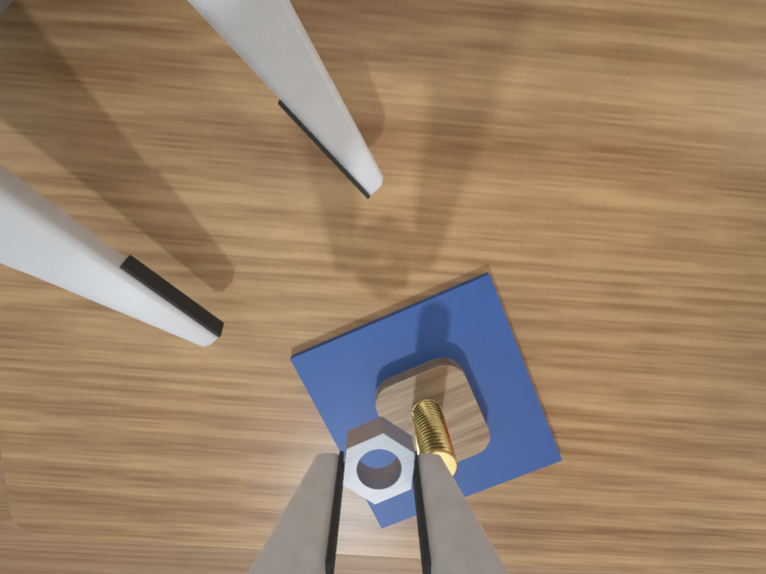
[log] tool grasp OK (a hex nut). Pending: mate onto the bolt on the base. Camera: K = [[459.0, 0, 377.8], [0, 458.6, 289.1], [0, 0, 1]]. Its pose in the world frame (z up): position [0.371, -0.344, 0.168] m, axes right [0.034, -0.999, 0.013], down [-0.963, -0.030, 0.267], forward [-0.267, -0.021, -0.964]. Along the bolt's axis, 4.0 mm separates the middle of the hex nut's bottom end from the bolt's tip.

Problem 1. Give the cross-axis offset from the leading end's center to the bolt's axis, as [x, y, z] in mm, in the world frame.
[-8.6, -19.7, 0.0]

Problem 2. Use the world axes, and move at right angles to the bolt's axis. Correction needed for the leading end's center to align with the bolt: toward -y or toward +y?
-y

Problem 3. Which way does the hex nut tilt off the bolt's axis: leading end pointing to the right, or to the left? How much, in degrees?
left, 2 deg

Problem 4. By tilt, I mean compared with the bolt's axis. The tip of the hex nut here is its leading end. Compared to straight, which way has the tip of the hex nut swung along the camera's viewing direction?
Away from the camera

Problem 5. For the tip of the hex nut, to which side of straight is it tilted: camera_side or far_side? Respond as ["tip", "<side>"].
["tip", "far_side"]

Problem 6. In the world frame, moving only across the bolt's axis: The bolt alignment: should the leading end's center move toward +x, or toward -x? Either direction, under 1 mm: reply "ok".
-x

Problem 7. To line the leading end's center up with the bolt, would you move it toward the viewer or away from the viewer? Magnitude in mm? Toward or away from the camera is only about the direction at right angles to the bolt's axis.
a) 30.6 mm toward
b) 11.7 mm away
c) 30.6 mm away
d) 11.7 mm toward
b

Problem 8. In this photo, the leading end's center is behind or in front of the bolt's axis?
in front

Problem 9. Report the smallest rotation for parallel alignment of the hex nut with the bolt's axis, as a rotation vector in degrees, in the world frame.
[-2, -3, 0]

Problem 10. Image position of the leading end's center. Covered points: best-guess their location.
(377, 449)

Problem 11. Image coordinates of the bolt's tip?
(439, 467)

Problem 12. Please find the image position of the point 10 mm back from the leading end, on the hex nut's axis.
(379, 469)

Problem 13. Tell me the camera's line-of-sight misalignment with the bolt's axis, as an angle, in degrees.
37 deg

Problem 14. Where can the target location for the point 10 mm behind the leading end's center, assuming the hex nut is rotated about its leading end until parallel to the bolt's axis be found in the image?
(378, 470)

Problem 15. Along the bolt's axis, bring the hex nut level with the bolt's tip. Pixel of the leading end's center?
(377, 441)

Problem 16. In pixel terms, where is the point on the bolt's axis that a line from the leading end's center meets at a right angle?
(440, 475)
